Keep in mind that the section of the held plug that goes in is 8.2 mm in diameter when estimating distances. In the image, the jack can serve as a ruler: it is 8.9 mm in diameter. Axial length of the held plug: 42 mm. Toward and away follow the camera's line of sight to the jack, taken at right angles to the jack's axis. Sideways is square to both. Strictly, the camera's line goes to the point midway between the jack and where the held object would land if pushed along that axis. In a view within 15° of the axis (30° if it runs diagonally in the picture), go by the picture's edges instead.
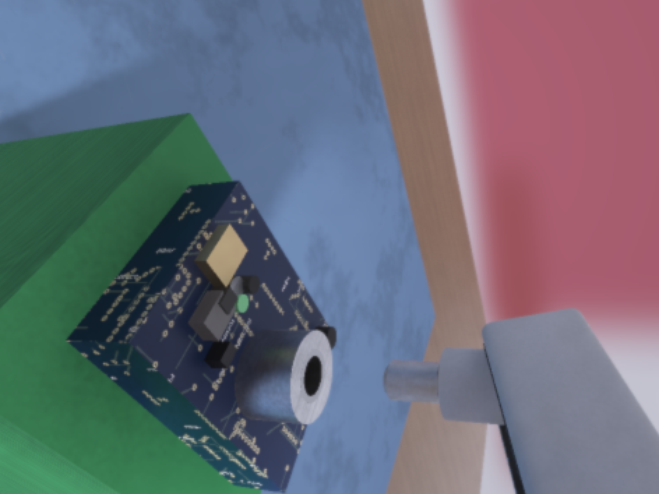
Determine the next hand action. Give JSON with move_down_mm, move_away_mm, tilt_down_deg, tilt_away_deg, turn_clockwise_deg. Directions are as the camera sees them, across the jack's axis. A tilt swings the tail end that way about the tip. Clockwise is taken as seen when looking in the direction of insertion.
{"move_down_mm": 0.1, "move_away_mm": 0.0, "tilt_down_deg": 0, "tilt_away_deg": 0, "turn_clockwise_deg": 0}
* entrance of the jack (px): [313, 375]
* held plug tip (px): [387, 379]
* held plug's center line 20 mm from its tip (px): [473, 384]
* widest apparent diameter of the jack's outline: 41 px
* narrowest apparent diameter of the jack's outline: 18 px
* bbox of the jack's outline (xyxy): [303, 355, 321, 396]
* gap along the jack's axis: 20 mm
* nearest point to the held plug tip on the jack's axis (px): [387, 379]
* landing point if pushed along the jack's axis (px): [313, 375]
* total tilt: 0 deg
